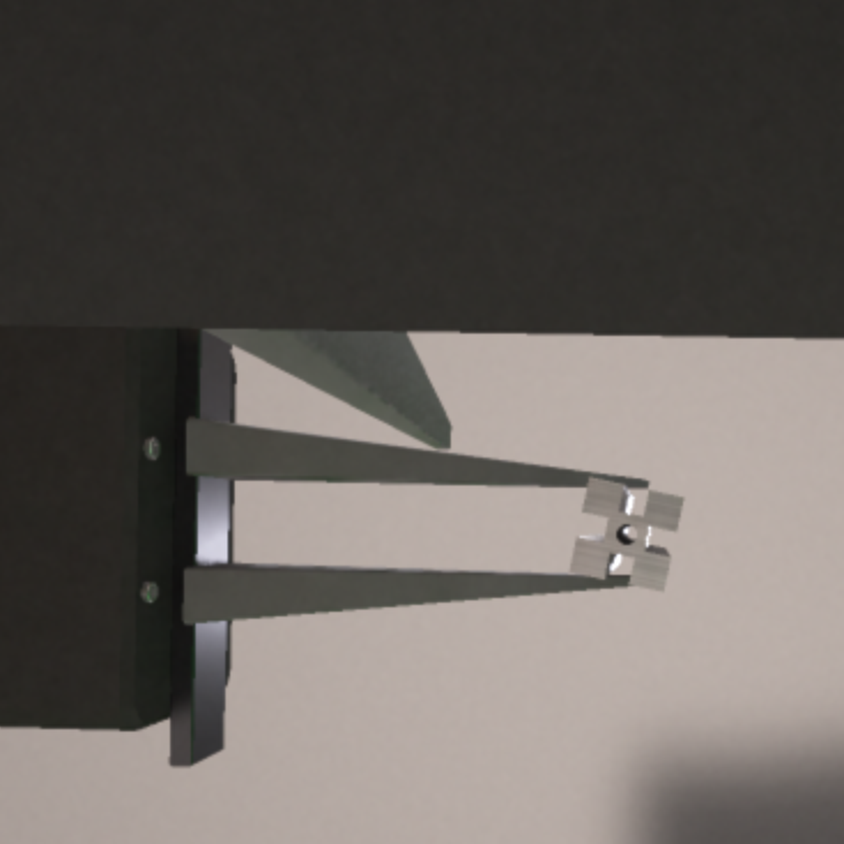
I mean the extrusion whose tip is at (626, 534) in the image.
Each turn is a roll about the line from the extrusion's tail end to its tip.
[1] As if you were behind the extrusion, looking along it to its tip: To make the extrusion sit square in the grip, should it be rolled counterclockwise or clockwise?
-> clockwise
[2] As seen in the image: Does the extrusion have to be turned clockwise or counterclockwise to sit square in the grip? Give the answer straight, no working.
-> counterclockwise
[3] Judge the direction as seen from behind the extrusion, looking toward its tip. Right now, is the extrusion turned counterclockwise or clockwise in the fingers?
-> counterclockwise
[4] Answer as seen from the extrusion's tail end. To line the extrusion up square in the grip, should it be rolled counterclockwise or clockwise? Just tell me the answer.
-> clockwise
